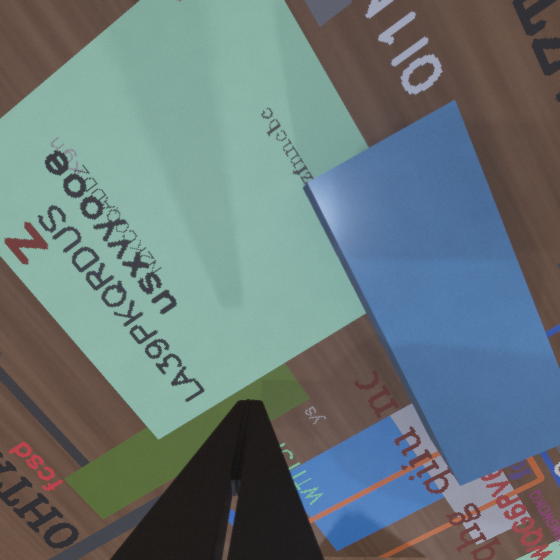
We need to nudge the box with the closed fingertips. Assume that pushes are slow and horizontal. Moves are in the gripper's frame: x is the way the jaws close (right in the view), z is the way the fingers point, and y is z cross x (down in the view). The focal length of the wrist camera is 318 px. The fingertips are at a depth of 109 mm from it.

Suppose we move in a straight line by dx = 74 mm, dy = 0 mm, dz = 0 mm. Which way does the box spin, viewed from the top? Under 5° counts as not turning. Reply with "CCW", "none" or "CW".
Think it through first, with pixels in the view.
The push goes from [250, 404] to [465, 409].
In the view, it goes mostly right.
The center of mass is at [439, 307]. Projected to the push's height, it's at [445, 310].
The push's line passes below the center of mass.
Pushing right, below the center of mass, turns it counterclockwise.
Answer: CCW

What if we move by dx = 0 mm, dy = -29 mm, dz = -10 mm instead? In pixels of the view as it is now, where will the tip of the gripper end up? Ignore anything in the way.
[247, 337]

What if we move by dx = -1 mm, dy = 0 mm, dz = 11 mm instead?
[251, 387]

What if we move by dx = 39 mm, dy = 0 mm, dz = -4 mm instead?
[366, 413]
